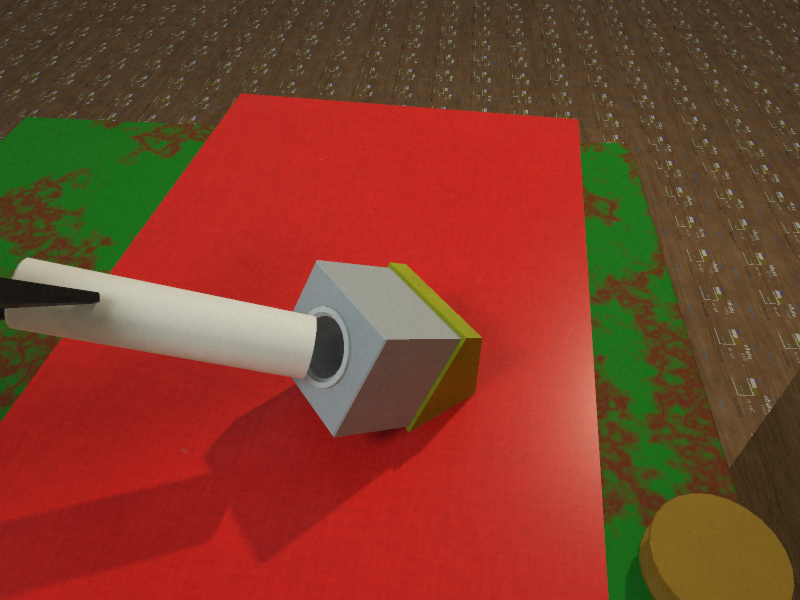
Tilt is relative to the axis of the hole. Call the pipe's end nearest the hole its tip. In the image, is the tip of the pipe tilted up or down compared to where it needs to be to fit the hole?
down
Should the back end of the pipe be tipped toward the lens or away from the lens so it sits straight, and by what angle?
Toward the lens, 28°
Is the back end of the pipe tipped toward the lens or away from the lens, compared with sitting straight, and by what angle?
Away from the lens, 28°
